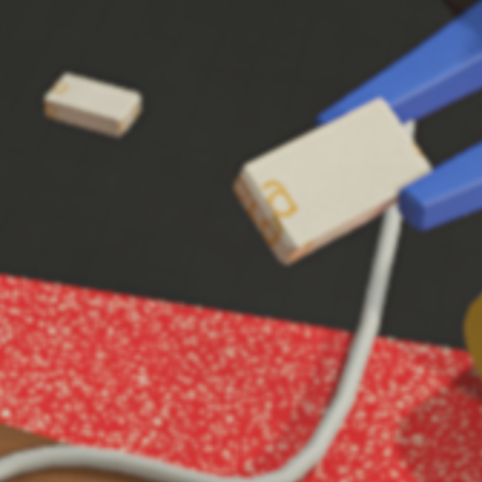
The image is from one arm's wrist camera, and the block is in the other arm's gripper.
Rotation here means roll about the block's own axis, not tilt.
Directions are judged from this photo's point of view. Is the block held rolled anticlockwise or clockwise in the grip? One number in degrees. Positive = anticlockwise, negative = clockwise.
-28.6
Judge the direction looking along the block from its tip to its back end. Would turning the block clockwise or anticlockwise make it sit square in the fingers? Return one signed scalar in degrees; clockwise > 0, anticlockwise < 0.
-28.6
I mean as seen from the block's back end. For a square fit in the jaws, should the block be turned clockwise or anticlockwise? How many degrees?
clockwise, 28.6°
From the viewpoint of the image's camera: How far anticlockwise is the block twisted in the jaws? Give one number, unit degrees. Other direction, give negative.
-28.6
